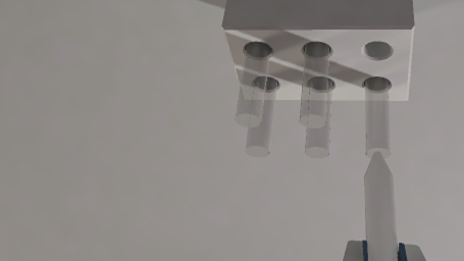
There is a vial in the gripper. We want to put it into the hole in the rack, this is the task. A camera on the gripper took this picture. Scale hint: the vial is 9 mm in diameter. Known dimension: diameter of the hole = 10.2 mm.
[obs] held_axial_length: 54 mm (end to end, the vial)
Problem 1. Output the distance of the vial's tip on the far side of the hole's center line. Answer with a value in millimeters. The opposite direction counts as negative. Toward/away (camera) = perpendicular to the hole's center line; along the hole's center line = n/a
-0.8
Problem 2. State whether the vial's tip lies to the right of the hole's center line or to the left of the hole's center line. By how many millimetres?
0.6 mm left
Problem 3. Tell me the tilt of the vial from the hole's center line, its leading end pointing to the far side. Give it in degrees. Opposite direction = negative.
-2
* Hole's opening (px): [377, 51]
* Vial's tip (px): [377, 152]
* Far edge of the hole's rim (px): [377, 59]
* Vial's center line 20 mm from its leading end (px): [380, 215]
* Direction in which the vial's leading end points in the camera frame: [0.03, -0.77, 0.64]
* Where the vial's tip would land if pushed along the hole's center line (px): [375, 49]
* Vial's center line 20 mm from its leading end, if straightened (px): [378, 214]
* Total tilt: 2°
